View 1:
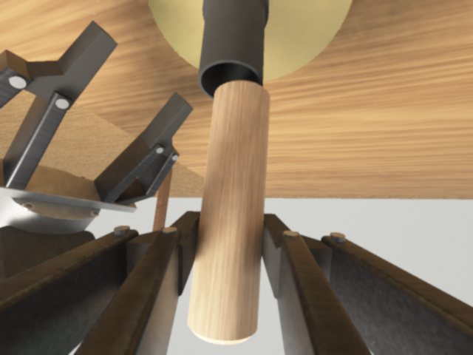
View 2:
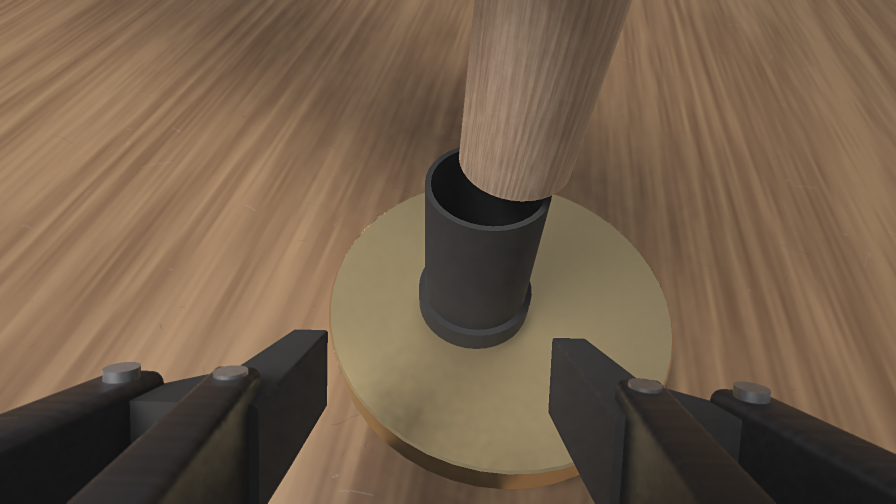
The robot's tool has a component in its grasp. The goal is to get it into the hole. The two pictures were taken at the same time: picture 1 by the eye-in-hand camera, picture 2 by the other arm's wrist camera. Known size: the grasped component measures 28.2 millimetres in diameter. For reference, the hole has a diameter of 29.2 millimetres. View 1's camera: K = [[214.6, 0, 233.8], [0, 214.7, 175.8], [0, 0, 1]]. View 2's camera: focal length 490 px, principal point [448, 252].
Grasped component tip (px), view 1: [242, 95]
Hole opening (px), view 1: [230, 85]
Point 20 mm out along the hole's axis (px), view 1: [227, 121]
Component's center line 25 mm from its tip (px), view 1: [238, 141]
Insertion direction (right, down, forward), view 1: [0.06, -0.97, 0.26]
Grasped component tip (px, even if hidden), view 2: [513, 165]
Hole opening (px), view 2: [488, 183]
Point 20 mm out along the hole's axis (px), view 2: [497, 116]
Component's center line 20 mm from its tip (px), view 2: [528, 98]
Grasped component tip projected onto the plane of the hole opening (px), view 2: [512, 174]
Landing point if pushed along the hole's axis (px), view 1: [242, 90]
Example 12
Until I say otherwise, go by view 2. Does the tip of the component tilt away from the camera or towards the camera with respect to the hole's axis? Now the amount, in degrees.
2° away
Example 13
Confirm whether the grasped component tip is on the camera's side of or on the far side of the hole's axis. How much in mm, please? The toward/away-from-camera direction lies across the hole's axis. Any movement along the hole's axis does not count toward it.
4.8 mm to the far side
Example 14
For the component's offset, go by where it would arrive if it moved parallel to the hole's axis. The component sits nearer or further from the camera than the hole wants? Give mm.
Further, 4.8 mm.
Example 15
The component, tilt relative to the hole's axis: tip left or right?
Left
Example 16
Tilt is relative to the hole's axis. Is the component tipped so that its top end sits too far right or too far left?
right
